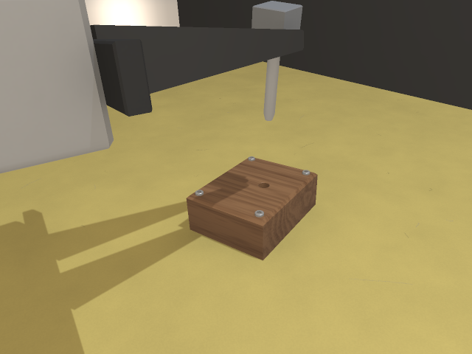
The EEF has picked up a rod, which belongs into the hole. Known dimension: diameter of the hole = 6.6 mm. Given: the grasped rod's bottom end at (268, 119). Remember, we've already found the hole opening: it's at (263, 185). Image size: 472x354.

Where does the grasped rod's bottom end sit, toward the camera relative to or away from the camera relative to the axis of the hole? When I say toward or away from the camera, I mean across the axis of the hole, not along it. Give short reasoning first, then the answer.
Leading end at (268, 119), hole at (263, 185)
Gap along the axis ≈ 41.8 mm
Pushed straight in, it lands at (268, 187)
Its miss has a component of 2.5 px toward the camera
Scale that way ≈ 0.82 px/mm
Offset = 2.5 / 0.82 = 3.0 mm
Final answer: Toward

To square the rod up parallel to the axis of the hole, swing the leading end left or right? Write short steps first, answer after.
Leading end at (268, 119)
50 mm back along its center line: (276, 19)
If it were straight, that would be at (269, 17)
The difference has a component of 7.5 px right
At about 2.18 px/mm, that's 7.5 / 2.18 = 3.4 mm
Its tail end leans asin(3.4 / 50) = 4° that way, so its leading end points left
Final answer: Right

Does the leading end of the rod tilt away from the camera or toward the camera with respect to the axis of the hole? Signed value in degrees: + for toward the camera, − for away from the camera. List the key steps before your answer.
If it were straight, the rod would be seen about 72° from end-on
It's seen about 63° from end-on
Its tail end leans 72 - 63 = 9° toward the camera, so its leading end points away from the camera
Final answer: -9
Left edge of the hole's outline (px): (258, 185)
